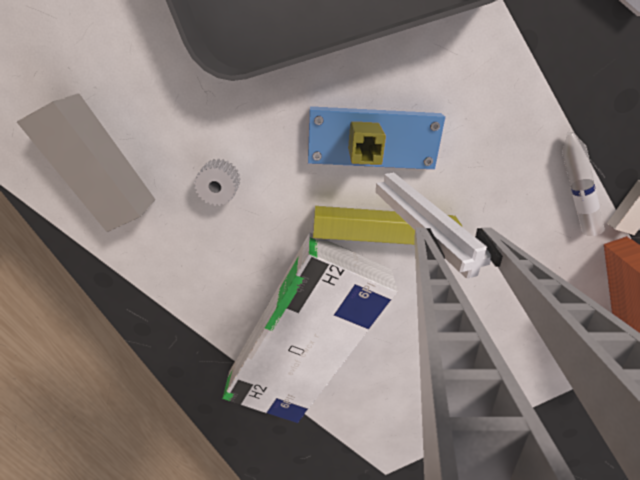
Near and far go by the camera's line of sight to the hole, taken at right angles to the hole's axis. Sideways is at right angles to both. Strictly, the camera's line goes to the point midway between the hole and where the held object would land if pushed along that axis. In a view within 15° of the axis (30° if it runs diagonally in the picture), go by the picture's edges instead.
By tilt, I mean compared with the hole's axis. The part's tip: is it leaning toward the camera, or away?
toward

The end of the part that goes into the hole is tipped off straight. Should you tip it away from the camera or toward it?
away

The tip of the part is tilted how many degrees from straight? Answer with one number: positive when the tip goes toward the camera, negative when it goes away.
+12°

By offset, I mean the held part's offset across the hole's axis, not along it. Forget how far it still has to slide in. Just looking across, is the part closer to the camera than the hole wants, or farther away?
farther away

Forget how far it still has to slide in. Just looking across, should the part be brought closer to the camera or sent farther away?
closer

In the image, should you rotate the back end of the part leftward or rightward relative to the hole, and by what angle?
Leftward, 17°

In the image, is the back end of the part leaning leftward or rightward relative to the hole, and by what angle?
Rightward, 17°

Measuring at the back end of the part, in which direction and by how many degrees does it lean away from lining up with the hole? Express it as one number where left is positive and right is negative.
-17°

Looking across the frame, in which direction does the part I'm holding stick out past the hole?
To the right.

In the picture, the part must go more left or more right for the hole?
More left

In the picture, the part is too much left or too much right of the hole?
Too much right
